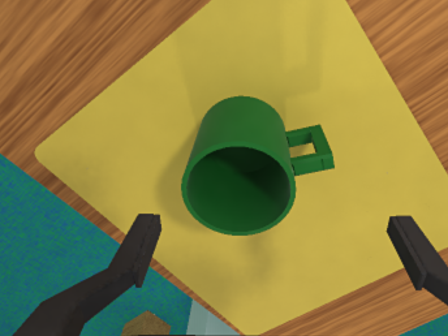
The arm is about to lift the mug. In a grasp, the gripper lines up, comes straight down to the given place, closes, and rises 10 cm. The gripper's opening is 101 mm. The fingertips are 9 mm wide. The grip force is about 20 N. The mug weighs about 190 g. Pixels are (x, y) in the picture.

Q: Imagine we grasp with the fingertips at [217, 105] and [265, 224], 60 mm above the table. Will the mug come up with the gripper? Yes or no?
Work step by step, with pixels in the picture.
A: Way in: clear.
The fingers overlap it by 20 mm from their tips.
Width at the pads: 73 mm
Once gripped, the pads press on it head-on.
Weight: about 190 g
Center of mass: [248, 155], 2 mm horizontally from the middle of where it's gripped
The pads can hold that.
Answer: Yes
